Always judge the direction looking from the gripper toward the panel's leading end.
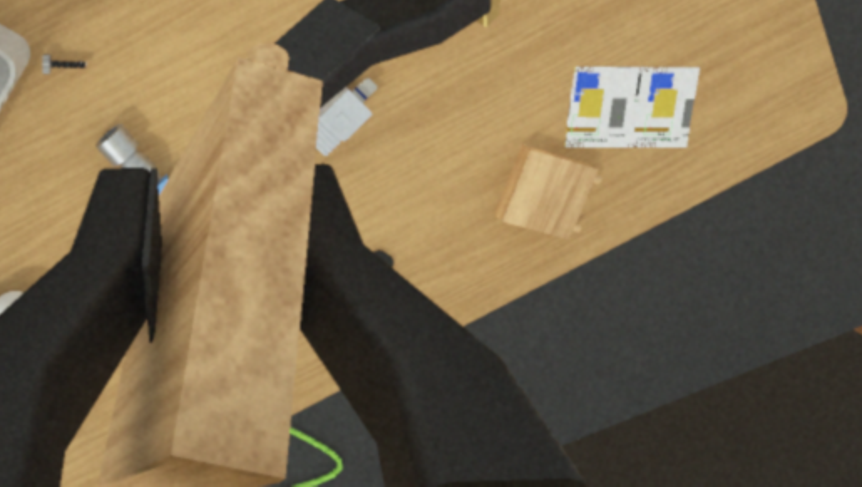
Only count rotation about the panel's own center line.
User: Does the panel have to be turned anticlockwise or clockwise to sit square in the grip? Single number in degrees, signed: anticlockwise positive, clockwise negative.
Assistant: 17
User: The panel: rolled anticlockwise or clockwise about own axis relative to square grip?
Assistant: Clockwise
